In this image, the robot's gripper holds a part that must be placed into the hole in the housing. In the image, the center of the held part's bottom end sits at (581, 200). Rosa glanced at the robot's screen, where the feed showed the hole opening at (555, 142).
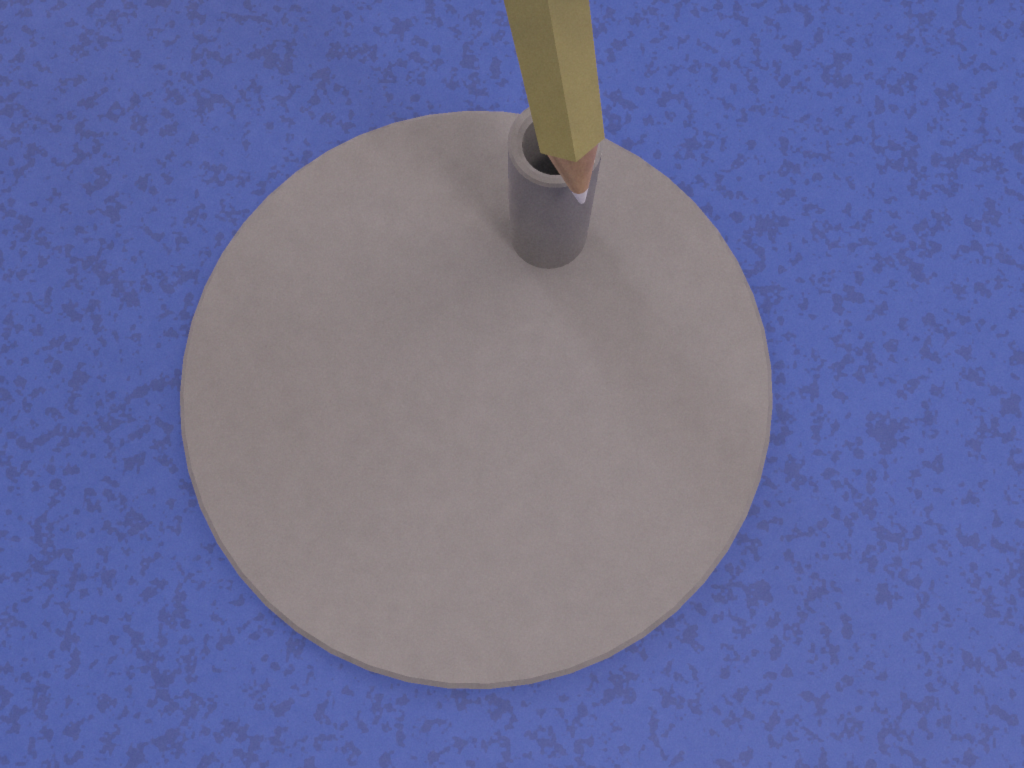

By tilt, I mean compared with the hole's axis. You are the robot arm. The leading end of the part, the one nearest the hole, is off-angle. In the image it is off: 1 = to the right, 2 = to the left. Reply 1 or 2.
1
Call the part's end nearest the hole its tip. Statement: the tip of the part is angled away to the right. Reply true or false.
true
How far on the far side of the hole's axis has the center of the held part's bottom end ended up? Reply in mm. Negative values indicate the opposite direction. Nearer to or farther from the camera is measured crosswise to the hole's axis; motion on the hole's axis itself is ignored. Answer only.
-9.0
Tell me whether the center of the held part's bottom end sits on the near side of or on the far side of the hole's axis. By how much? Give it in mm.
near side, 9.0 mm
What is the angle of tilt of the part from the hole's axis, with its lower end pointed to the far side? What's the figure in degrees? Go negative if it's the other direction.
-2
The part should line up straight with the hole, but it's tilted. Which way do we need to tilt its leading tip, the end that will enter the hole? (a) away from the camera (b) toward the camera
a
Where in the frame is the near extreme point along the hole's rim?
(551, 172)
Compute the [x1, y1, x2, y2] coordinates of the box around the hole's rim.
[522, 111, 588, 172]
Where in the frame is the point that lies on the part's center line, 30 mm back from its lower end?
(558, 69)
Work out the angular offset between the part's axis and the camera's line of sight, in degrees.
27 degrees
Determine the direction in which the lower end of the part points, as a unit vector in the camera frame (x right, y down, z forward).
[0.14, 0.27, 0.95]
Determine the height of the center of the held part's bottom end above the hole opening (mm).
2.3 mm
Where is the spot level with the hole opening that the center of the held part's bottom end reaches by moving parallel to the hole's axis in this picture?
(580, 207)
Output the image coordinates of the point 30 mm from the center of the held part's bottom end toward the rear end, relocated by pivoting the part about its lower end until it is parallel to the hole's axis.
(599, 82)
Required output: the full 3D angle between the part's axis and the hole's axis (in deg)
9 degrees
